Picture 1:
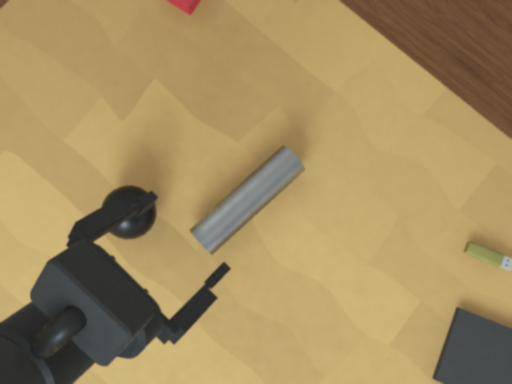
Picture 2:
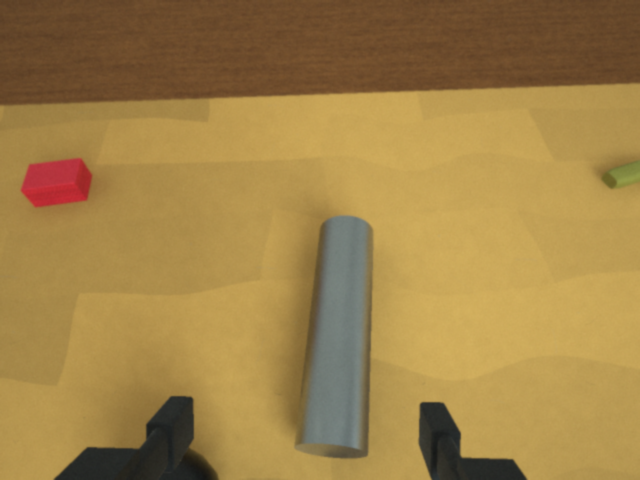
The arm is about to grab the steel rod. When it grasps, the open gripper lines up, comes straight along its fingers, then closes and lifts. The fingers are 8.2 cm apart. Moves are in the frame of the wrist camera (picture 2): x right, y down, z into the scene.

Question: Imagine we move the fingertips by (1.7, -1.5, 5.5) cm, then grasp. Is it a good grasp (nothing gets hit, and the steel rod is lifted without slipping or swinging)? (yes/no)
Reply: no

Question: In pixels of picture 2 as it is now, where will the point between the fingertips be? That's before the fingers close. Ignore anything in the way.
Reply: (343, 344)

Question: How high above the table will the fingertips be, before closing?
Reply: 3.6 cm

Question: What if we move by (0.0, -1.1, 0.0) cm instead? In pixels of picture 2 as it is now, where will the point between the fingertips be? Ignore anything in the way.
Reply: (305, 390)

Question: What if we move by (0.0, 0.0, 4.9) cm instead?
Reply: (308, 377)
